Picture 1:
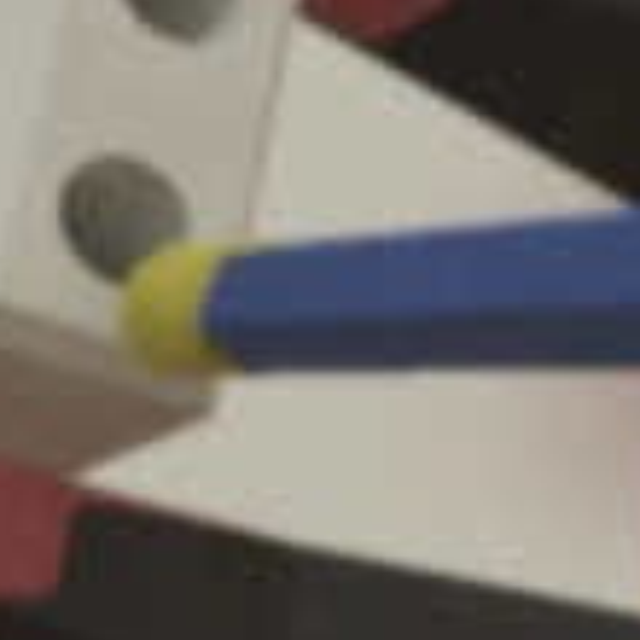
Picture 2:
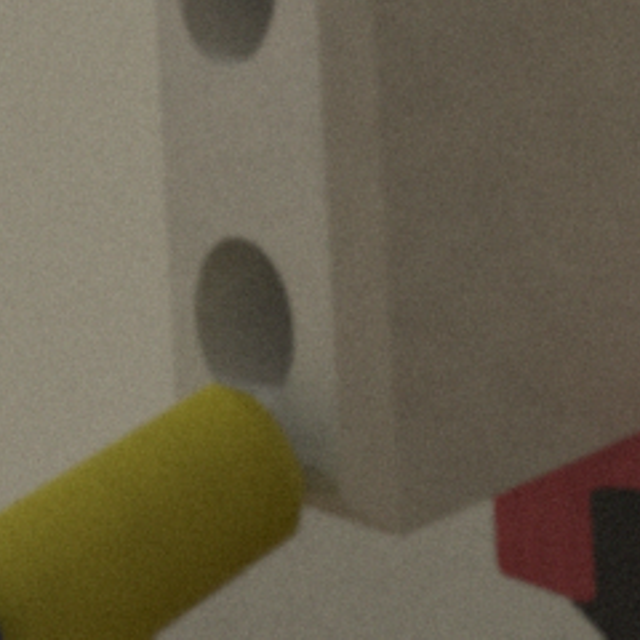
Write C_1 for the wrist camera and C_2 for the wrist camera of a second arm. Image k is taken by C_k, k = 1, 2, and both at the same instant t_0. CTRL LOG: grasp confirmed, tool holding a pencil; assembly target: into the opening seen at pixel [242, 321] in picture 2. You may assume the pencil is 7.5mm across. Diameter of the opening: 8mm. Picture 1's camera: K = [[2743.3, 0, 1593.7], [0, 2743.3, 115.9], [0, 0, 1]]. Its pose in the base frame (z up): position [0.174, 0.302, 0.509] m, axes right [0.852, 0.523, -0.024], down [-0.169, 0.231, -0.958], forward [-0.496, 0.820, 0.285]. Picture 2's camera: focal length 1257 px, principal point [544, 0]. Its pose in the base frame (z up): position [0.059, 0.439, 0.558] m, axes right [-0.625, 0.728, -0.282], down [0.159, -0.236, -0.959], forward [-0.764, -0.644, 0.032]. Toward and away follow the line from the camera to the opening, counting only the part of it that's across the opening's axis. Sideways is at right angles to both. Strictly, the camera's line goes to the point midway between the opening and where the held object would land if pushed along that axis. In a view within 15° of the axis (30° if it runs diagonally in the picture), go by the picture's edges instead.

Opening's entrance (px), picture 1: [125, 220]
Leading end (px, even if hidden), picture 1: [185, 311]
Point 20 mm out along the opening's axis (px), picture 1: [350, 109]
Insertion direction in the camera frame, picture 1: [-0.84, 0.31, 0.45]
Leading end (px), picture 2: [269, 447]
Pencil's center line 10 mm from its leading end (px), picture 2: [53, 590]
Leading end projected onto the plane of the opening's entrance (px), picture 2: [296, 438]
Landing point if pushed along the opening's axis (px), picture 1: [169, 319]
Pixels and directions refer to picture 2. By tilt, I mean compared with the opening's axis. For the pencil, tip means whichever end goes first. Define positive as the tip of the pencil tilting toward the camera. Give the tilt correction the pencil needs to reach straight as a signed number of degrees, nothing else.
-15.1
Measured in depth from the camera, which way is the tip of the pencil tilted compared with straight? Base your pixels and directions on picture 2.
Toward the camera
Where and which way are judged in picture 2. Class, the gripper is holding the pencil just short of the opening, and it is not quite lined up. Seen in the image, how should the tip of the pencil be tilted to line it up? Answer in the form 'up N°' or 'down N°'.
down 15.5°
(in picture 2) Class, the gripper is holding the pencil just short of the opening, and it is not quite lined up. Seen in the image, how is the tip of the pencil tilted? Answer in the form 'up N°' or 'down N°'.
up 15.5°
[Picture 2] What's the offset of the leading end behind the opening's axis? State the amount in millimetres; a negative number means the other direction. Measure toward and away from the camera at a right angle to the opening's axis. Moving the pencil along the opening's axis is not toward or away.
-2.2
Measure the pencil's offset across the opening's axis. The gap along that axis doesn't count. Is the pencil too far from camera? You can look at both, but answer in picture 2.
No
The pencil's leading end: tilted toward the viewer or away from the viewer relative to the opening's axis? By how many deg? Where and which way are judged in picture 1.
Away, 20.4°
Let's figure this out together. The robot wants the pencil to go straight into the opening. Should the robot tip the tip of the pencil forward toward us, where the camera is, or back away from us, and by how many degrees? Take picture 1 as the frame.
Forward toward us, 20.4 degrees.
